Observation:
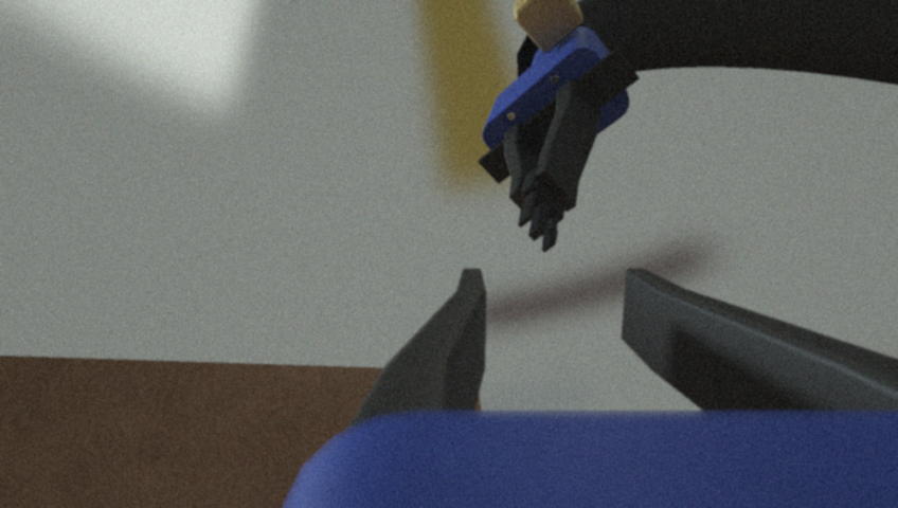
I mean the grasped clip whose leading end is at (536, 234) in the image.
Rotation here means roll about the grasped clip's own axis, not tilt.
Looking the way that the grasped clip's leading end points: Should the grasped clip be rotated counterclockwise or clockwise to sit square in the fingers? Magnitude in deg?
Counterclockwise, 3 deg

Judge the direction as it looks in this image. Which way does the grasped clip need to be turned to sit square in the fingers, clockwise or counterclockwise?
Clockwise
